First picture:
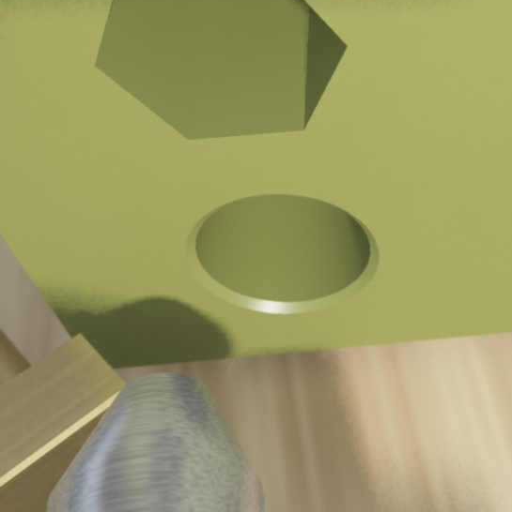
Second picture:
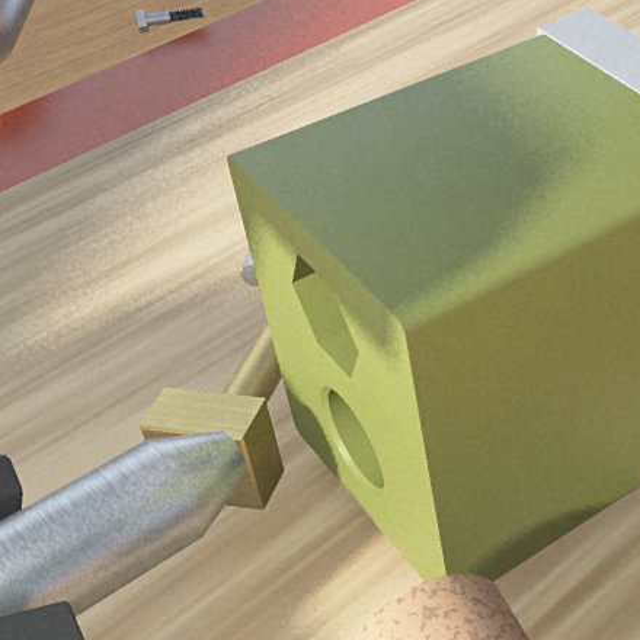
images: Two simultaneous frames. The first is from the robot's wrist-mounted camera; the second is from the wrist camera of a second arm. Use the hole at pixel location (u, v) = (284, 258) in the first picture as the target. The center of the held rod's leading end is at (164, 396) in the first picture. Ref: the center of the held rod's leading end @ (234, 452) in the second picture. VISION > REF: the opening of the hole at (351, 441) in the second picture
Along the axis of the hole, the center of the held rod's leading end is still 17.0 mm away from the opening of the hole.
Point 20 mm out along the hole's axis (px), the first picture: (275, 409)
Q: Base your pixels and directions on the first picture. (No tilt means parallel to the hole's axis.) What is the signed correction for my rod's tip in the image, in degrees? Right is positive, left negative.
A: 4.8°
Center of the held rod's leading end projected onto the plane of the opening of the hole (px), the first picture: (183, 270)
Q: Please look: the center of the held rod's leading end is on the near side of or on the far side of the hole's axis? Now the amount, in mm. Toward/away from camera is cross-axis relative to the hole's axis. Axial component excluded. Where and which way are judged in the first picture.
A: 3.9 mm to the far side
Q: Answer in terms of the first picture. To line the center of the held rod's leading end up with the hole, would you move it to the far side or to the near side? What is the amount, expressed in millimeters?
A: 3.9 mm to the near side
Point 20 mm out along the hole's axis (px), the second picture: (247, 498)
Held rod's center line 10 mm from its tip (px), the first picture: (160, 484)
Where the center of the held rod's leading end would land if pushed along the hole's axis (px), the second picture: (320, 407)
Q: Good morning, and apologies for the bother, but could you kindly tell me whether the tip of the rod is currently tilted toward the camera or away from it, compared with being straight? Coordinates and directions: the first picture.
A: Away
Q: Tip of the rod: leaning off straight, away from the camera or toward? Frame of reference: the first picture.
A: Away
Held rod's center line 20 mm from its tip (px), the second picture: (127, 516)
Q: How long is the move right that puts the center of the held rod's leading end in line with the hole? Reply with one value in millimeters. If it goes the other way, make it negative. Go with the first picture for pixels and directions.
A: 11.2
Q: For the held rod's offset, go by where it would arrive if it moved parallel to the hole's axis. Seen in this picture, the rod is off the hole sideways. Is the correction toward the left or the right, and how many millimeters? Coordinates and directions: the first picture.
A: Toward the right, 11.2 mm
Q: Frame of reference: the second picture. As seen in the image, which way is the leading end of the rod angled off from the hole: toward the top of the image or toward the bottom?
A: top
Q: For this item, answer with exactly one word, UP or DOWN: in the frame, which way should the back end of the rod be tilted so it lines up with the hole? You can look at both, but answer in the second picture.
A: UP
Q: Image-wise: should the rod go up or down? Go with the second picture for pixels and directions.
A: Down
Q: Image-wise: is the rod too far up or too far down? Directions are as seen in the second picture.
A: Too far up
